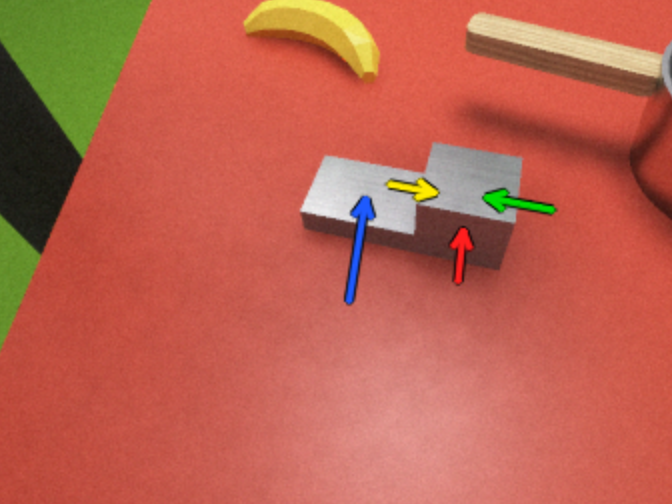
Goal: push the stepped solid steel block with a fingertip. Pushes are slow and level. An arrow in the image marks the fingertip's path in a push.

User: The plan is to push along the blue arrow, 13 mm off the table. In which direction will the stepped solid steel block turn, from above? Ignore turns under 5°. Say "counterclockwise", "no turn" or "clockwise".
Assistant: clockwise
